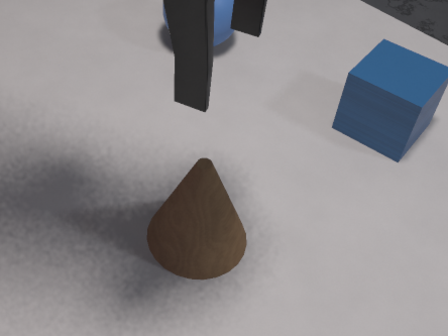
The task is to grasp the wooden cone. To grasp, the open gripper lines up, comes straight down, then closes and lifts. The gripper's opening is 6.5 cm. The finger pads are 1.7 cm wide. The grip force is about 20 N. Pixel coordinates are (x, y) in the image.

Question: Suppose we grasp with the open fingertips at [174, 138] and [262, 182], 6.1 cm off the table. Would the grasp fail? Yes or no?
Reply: Yes
